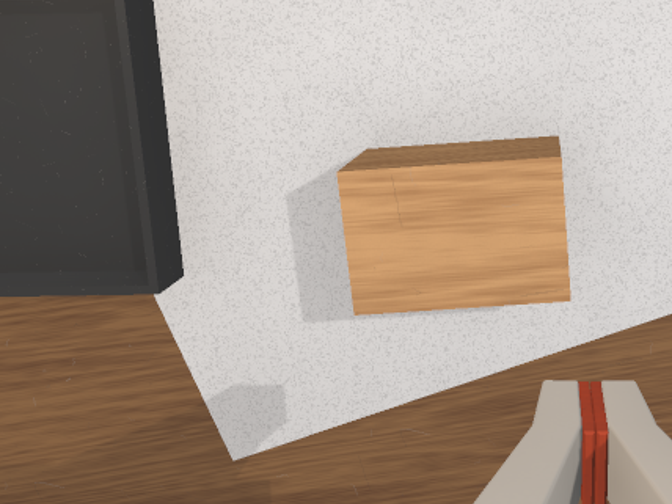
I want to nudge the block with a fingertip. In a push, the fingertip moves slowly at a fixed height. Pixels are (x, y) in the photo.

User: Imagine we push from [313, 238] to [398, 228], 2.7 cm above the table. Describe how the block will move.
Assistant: It slides along with almost no turn.
